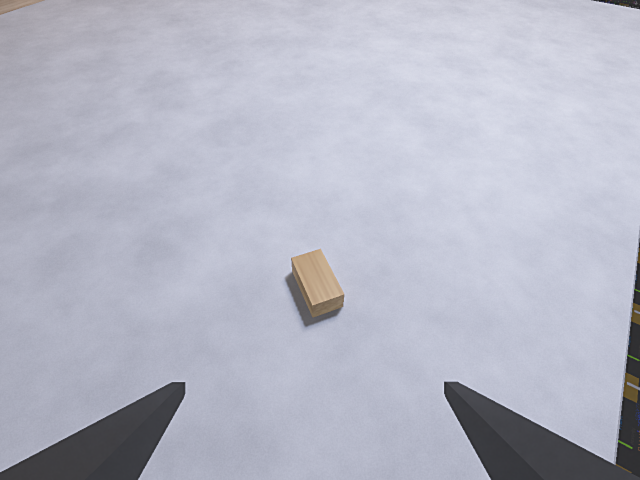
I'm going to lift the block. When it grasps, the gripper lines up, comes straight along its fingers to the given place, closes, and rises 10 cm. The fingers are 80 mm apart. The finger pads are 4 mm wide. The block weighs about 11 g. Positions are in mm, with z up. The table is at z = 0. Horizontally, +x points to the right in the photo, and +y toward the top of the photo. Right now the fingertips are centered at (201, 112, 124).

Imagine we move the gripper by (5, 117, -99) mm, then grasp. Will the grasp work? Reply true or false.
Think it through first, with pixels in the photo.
Open fingertips: (267, 268) and (381, 268)
Their height above the table: 25 mm
Way in: clear.
Between the pads: nothing. They close 9 mm to the side of it.
Answer: false

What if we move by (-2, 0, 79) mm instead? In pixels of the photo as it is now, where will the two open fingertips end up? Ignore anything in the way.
(39, 205) and (561, 207)

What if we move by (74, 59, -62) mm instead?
(379, 317) and (529, 317)
